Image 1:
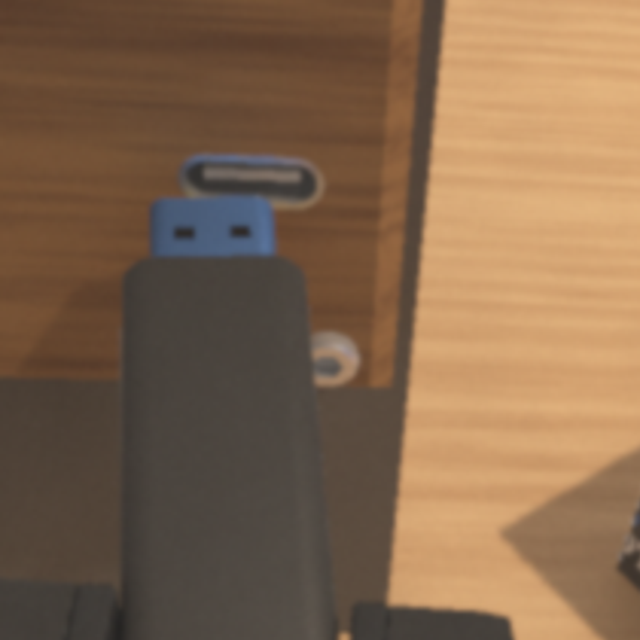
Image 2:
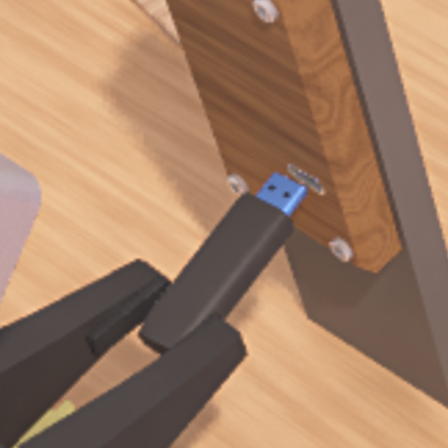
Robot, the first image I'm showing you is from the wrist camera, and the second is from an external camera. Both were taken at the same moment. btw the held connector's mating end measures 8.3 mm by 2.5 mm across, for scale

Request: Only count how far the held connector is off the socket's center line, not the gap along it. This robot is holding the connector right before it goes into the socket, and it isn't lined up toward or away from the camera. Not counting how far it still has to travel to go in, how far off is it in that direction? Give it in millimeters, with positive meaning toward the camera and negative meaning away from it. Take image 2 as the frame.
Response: -2.5 mm
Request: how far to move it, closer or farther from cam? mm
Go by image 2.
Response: closer, 2.5 mm
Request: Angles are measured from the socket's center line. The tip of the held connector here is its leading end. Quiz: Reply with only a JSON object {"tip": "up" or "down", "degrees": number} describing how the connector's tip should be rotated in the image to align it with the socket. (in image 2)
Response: {"tip": "down", "degrees": 11}
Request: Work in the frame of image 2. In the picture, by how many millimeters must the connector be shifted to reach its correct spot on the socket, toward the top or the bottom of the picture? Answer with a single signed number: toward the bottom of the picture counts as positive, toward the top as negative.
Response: +1.4 mm
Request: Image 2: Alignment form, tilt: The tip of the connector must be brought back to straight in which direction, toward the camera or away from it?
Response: The tip must be brought back 4° away from the camera.
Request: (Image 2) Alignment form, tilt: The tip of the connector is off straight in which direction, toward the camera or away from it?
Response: The tip is off straight by 4° toward the camera.
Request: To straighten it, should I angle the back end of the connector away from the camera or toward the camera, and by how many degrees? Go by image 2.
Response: Toward the camera, 4 degrees
